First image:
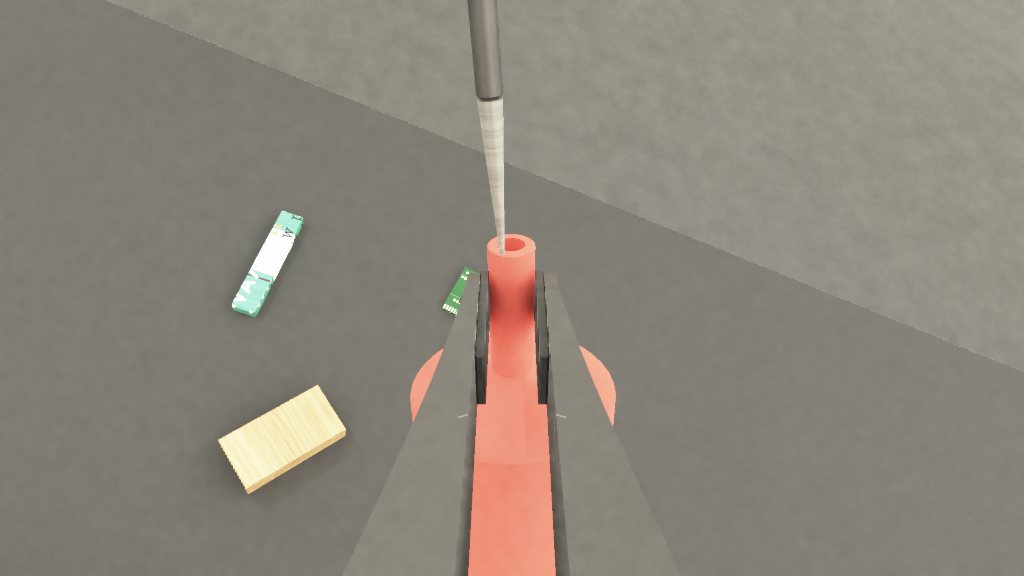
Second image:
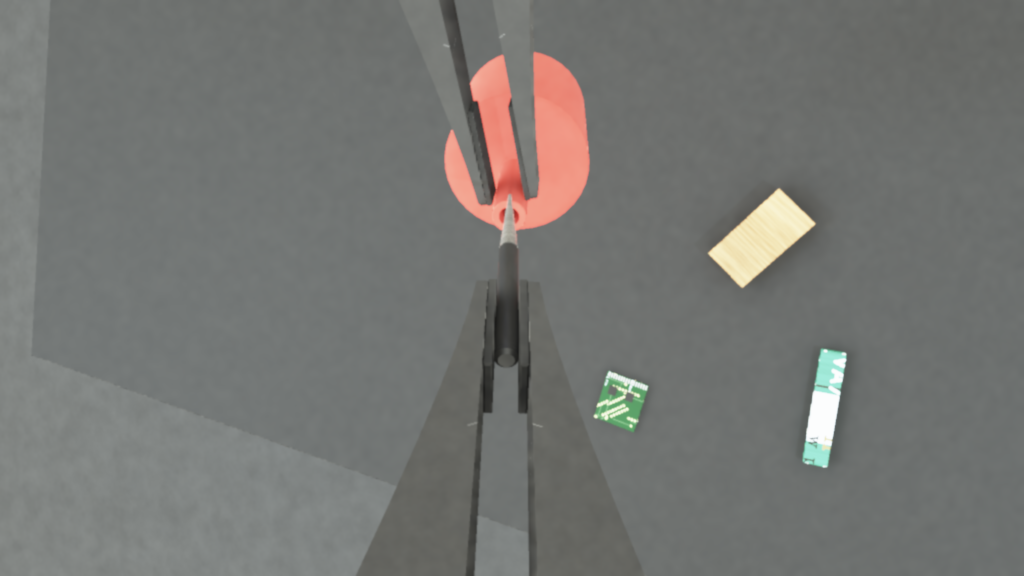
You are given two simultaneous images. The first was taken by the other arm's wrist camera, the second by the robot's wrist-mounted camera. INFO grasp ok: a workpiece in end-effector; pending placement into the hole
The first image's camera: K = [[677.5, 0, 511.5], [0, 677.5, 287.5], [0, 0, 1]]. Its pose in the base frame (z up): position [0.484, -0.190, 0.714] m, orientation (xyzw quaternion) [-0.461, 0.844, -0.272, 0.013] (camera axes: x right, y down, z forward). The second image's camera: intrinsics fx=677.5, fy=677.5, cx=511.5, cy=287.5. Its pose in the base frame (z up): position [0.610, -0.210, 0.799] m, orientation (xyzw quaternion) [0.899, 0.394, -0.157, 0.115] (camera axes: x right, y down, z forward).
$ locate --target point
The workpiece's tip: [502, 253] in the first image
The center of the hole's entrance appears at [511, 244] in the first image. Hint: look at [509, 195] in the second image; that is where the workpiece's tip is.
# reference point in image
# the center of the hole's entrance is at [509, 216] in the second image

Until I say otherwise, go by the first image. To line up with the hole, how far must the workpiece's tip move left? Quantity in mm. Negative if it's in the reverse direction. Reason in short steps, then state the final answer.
Tip at [502, 253], hole at [511, 244]
Gap along the axis ≈ 2.3 mm
Pushed straight in, it lands at [502, 261]
Its miss has a component of 8.9 px left
Scale that way ≈ 3.84 px/mm
Offset = 8.9 / 3.84 = 2.3 mm
Final answer: -2.3

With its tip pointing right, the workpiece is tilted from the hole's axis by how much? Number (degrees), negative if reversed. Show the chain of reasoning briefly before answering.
Tip at [502, 253]
50 mm back along its center line: [486, 48]
If it were straight, that would be at [498, 48]
The difference has a component of 12.4 px left
At about 4.66 px/mm, that's 12.4 / 4.66 = 2.7 mm
Its rear end leans asin(2.7 / 50) = 3° that way, so its tip points right
Final answer: 3

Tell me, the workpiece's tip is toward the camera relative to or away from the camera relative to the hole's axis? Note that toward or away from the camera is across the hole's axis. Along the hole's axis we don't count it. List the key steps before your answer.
The first image: tip at [502, 253], hole at [511, 244]
The second image: tip at [509, 195], hole at [509, 216]
Let g be the gap along the axis, d the offset away from the first image's camera, and s the offset to the right in the first image
s ≈ -2.3 mm
In the first image it looks -2.4 mm out along the axis: 0.89 g + 0.46 d = -2.4
In the second image it looks -7.5 mm out along the axis: 0.45 g + 0.84 d + 0.29 s = -7.5
Solving: g = 2.1 mm, d = -9.3 mm
Final answer: toward
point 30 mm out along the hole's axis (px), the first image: [509, 135]
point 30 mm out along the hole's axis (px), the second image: [503, 257]
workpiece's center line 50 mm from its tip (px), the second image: [508, 267]
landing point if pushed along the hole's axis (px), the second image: [510, 192]

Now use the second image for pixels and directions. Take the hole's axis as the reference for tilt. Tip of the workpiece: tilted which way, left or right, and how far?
3° to the left

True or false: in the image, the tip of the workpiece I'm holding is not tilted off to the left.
False
